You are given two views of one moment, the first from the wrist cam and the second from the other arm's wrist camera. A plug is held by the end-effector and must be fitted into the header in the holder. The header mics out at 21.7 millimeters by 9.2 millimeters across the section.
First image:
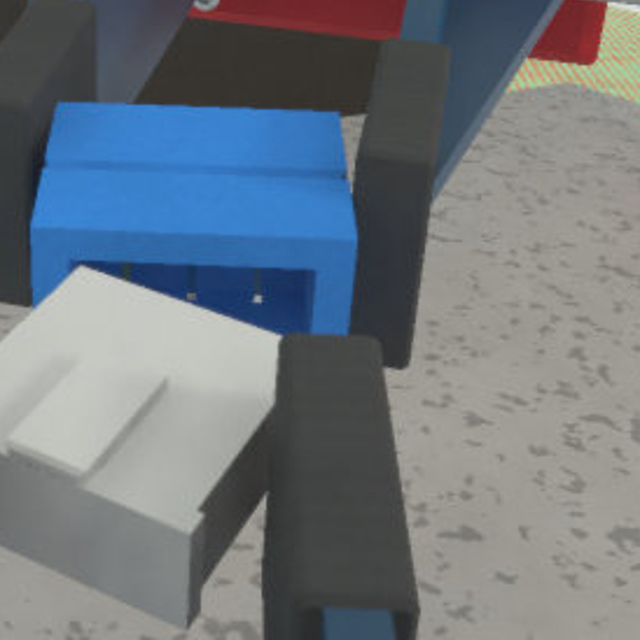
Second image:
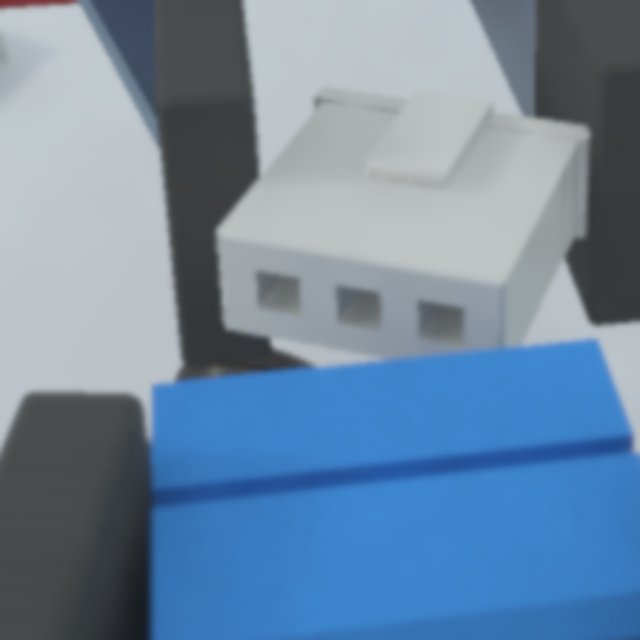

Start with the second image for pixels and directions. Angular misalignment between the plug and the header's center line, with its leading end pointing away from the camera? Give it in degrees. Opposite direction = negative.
-3
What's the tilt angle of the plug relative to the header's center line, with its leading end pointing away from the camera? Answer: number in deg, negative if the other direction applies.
-3
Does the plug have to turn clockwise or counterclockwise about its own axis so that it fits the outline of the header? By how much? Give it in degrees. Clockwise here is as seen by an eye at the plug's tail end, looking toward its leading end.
0°
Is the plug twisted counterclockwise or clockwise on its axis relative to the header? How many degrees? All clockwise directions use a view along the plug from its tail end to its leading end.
0°
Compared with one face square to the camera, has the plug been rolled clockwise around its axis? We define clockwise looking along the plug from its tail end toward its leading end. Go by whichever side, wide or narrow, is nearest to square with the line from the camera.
Yes
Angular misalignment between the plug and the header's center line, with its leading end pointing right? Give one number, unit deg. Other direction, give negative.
-27
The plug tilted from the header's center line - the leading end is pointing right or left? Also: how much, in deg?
27° left
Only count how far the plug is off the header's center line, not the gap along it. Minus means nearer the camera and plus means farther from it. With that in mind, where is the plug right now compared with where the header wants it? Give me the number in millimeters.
-4 mm
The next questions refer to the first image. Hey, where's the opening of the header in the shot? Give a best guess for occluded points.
(190, 306)
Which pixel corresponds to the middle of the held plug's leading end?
(193, 345)
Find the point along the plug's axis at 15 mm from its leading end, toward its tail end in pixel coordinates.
(96, 458)
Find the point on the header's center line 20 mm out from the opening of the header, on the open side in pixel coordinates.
(185, 466)
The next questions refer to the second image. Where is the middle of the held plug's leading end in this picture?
(358, 307)
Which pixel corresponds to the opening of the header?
(382, 457)
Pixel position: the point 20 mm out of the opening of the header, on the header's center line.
(351, 285)
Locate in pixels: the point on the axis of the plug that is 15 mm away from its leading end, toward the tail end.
(428, 198)
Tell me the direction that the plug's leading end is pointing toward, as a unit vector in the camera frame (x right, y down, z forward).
[-0.28, 0.46, -0.85]
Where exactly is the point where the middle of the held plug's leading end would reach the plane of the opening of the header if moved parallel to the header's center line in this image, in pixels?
(376, 404)
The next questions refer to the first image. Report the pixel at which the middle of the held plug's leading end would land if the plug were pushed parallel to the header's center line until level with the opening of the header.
(195, 266)
